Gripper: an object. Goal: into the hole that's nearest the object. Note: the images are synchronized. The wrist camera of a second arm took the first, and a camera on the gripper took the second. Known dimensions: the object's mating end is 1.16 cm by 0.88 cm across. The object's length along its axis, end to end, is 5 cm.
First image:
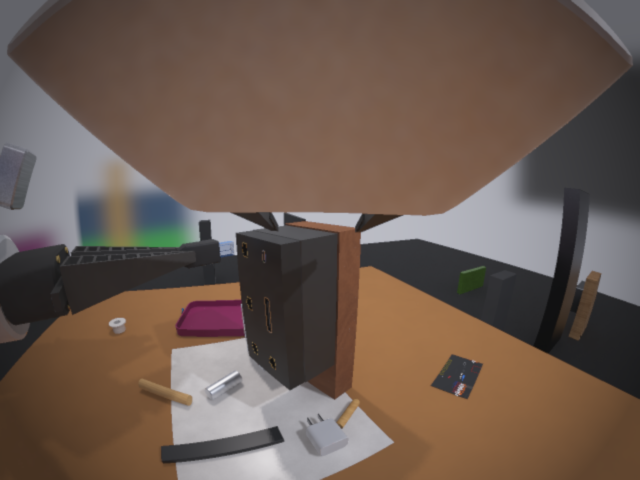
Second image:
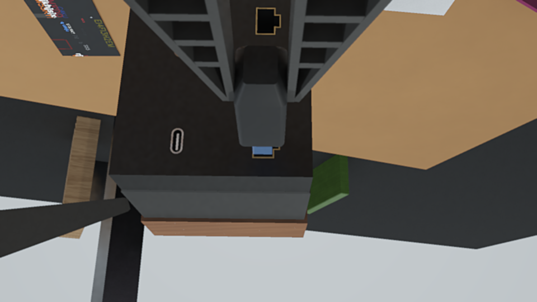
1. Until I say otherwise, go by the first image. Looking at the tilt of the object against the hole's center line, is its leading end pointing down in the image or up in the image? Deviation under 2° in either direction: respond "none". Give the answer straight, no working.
none

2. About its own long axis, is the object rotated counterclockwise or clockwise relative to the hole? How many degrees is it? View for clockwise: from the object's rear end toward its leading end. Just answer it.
clockwise, 0.2°

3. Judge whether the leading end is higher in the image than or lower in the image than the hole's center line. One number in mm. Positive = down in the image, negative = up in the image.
-3.9
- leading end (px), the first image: (232, 247)
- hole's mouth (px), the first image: (245, 249)
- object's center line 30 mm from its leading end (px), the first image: (201, 253)
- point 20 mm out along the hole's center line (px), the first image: (225, 253)
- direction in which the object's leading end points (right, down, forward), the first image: [0.71, -0.14, 0.69]
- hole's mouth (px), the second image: (263, 141)
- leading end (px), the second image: (262, 138)
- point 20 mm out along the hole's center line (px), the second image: (262, 119)
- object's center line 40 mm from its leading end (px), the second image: (261, 83)
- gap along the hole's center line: 12.4 mm
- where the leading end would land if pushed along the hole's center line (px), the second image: (263, 151)
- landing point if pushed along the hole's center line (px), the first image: (244, 245)

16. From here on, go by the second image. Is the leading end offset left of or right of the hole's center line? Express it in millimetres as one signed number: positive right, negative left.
-0.2
